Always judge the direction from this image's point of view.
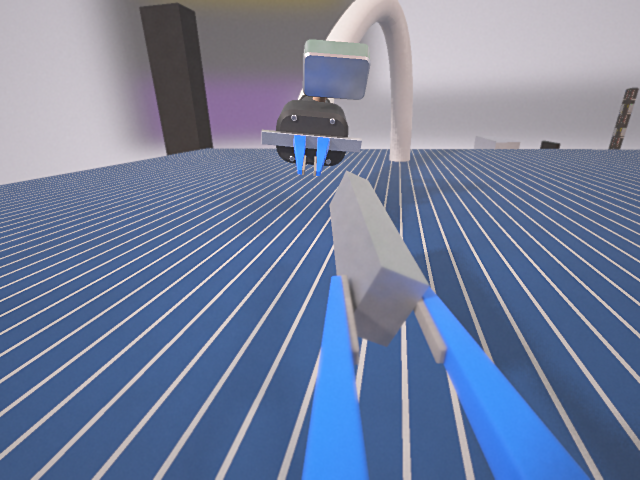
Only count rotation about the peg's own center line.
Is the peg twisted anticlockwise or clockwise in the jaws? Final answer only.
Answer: clockwise
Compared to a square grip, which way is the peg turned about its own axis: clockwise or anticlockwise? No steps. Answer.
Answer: clockwise
